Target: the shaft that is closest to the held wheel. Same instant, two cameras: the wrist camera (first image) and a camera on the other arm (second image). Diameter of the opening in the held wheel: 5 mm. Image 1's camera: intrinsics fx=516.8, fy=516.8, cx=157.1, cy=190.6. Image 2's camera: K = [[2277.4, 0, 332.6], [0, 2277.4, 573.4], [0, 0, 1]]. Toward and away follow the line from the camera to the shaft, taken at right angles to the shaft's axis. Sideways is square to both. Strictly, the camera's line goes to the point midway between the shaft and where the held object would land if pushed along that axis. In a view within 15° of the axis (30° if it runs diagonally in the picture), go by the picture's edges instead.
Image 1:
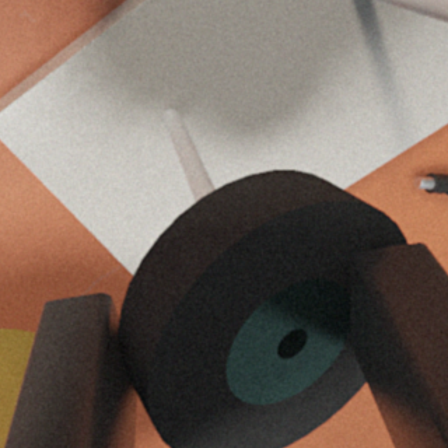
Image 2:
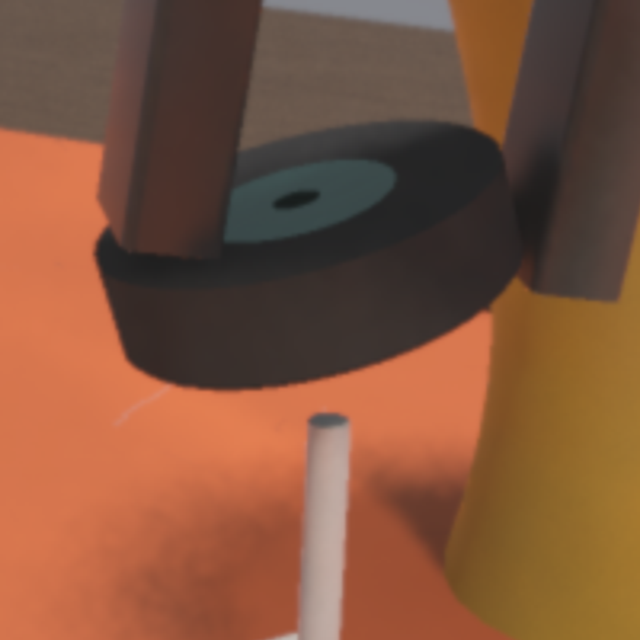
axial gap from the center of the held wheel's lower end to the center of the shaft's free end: 11.6 mm

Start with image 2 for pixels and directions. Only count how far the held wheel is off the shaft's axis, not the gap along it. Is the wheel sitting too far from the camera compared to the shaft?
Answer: Yes
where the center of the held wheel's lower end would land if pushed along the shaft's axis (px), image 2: (317, 405)
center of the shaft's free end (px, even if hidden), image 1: (222, 235)

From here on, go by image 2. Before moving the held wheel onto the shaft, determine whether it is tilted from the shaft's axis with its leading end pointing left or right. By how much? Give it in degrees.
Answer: 16.1° right

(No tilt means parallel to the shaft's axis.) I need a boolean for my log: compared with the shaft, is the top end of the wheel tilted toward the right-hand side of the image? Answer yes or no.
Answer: no
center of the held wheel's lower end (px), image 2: (322, 300)
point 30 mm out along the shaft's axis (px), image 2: (343, 133)

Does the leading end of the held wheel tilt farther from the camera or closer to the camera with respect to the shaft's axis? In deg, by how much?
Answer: 3.9° farther
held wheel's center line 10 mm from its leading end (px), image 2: (299, 210)
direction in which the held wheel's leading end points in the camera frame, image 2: [0.23, 0.85, 0.47]
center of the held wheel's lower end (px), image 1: (247, 297)
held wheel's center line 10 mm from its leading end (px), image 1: (287, 338)

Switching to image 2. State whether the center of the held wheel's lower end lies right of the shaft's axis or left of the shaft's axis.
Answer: left

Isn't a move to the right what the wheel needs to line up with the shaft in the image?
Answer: Yes
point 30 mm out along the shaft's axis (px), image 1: (284, 375)
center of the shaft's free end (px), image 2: (329, 418)
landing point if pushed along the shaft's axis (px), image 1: (228, 253)
